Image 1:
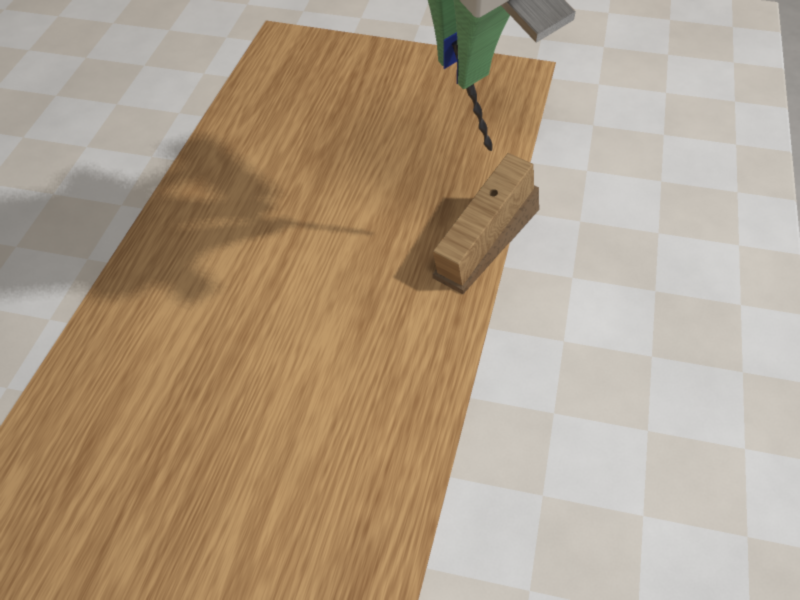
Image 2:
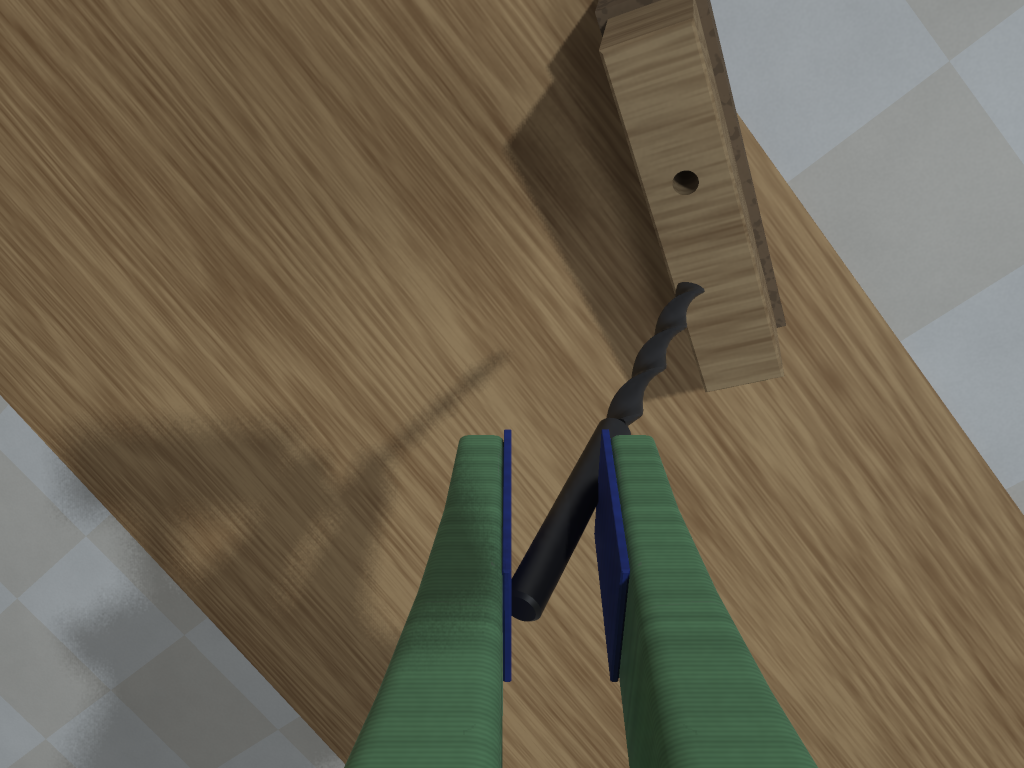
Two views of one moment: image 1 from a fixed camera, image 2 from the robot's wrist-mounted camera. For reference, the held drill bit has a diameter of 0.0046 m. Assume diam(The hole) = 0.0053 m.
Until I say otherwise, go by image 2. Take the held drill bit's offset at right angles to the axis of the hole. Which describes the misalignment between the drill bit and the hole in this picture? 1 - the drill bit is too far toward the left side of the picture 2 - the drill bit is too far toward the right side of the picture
2
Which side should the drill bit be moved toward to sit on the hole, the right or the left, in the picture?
left
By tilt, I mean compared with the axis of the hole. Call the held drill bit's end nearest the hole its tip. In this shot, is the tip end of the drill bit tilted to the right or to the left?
It's tilted to the right.
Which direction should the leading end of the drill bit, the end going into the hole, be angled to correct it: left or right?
left
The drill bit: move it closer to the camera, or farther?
Closer
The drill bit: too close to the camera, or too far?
Too far
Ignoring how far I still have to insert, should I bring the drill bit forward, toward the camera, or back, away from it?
I should bring it forward.
